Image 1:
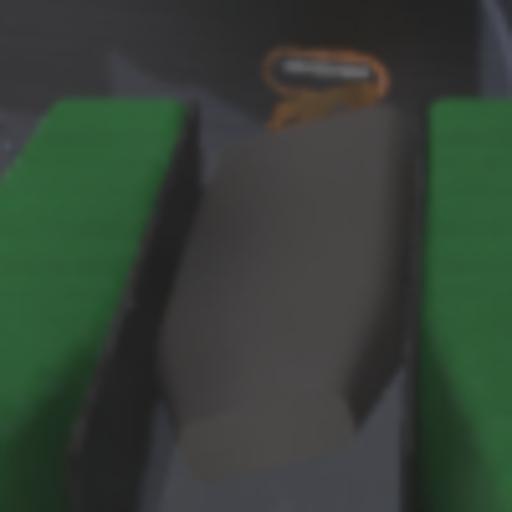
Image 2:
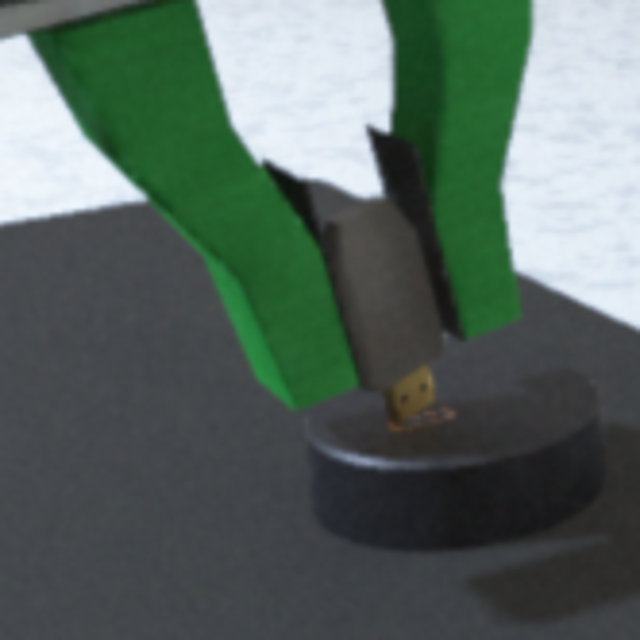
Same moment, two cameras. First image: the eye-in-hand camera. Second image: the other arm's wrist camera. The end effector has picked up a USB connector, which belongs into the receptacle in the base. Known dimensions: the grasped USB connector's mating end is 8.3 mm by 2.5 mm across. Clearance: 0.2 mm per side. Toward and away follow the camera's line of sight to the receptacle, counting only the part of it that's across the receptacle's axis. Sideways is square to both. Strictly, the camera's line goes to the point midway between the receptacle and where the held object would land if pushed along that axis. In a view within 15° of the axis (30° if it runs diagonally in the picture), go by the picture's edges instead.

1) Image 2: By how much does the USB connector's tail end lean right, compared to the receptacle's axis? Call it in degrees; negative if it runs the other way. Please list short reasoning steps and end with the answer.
Tip at (413, 411)
30 mm back along its center line: (361, 223)
If it were straight, that would be at (396, 212)
The difference has a component of 35.9 px left
At about 7.41 px/mm, that's 35.9 / 7.41 = 4.8 mm
Its tail end leans asin(4.8 / 30) = 9° that way, so its tip points right
Answer: -9
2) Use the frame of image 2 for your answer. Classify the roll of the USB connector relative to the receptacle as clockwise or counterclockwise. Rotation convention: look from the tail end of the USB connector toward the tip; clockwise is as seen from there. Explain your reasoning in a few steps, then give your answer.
Across its tip, its midline runs from (392, 424) to (434, 398)
Matched to the receptacle, that would run from (388, 422) to (439, 400)
So it's rolled about 17° counterclockwise
Answer: counterclockwise
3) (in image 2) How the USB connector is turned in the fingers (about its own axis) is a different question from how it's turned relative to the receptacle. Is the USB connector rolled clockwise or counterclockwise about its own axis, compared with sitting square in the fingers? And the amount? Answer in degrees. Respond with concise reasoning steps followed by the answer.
Across its tip, its midline runs from (392, 424) to (434, 398)
Square in the fingers, that would run from (388, 422) to (439, 400)
So it's rolled about 17° counterclockwise
Answer: 17° counterclockwise
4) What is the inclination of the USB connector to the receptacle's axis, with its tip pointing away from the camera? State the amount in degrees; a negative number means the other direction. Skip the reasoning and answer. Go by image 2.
4
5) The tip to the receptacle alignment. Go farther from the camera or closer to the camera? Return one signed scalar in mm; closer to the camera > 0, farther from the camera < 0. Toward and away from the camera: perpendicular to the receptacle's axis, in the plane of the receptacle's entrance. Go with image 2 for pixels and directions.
1.7
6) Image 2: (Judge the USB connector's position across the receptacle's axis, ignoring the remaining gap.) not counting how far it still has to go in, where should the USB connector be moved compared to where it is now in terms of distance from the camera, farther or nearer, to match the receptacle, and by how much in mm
nearer, 1.7 mm
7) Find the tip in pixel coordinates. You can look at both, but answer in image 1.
(325, 104)
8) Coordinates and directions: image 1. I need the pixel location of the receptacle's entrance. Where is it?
(324, 75)
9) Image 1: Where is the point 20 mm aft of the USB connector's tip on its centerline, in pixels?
(294, 282)
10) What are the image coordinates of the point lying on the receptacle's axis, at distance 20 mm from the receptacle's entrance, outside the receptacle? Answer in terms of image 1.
(236, 244)
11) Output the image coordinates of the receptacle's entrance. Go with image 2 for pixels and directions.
(421, 420)
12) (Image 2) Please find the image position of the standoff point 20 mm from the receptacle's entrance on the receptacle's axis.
(410, 288)
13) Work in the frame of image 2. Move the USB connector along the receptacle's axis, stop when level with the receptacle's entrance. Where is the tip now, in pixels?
(414, 416)
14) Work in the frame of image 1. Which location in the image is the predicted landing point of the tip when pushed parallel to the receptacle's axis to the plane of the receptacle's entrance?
(328, 98)
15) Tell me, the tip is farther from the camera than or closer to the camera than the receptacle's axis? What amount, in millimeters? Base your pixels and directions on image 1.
1.6 mm farther
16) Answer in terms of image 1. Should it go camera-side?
Yes.
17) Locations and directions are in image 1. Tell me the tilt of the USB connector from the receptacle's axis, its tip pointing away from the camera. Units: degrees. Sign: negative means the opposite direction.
5
